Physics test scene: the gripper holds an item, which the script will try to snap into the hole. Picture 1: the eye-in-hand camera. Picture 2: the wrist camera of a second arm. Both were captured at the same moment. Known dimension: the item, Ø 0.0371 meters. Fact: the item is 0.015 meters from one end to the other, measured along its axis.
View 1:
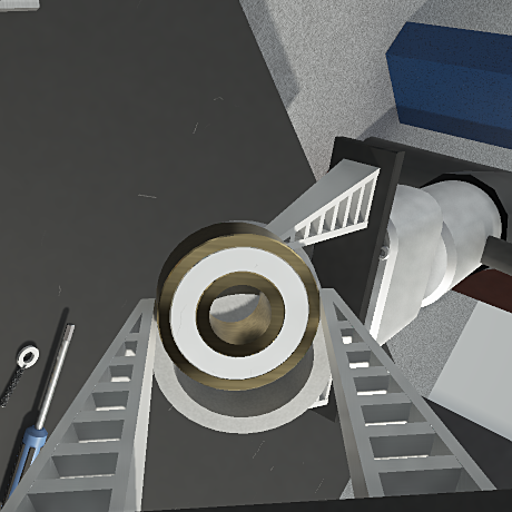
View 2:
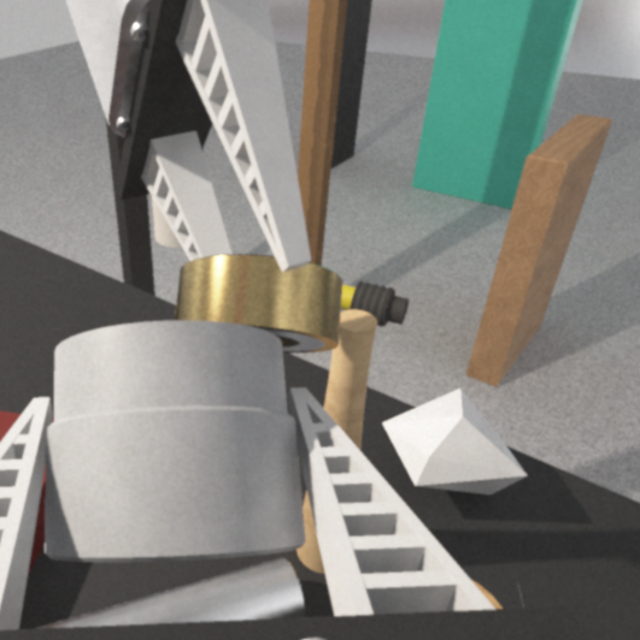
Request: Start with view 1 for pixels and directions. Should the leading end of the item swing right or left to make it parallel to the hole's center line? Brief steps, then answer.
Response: Leading end at (231, 295)
10 mm back along its center line: (237, 308)
If it were straight, that would be at (232, 313)
The difference has a component of 5.8 px right
At about 4.33 px/mm, that's 5.8 / 4.33 = 1.3 mm
Its rear end leans asin(1.3 / 10) = 7° that way, so its leading end points left
Answer: right

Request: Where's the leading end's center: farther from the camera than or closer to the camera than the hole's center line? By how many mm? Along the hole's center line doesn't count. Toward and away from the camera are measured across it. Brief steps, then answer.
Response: View 1: leading end at (231, 295), hole at (243, 358)
View 2: leading end at (254, 339), hole at (168, 352)
Let g be the gap along the axis, d the offset away from view 1's camera, and s the offset to the right in view 1
s ≈ -2.4 mm
In view 1 it looks -15.5 mm out along the axis: 0.52 g + 0.86 d + 0.01 s = -15.5
In view 2 it looks 2.1 mm out along the axis: 0.97 g + 0.04 d + 0.23 s = 2.1
Solving: g = 3.6 mm, d = -20.2 mm
Answer: closer, 20.2 mm

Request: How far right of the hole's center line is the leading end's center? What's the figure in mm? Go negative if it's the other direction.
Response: -2.4

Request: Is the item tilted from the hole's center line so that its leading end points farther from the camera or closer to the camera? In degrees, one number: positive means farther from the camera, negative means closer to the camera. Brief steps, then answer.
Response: Leading end at (231, 295)
10 mm back along its center line: (237, 308)
If it were straight, that would be at (232, 313)
The difference has a component of 4.8 px closer to the camera
At about 3.89 px/mm, that's 4.8 / 3.89 = 1.2 mm
Its rear end leans asin(1.2 / 10) = 7° that way, so its leading end points farther from the camera
Answer: +7
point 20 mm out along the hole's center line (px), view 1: (245, 403)
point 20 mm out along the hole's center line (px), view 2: (165, 266)
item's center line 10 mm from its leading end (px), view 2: (258, 297)
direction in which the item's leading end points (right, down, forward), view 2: [-0.10, 0.99, -0.13]
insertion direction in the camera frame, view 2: [0.04, 0.97, -0.25]
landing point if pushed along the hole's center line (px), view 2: (255, 354)
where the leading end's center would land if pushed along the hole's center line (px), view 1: (231, 289)
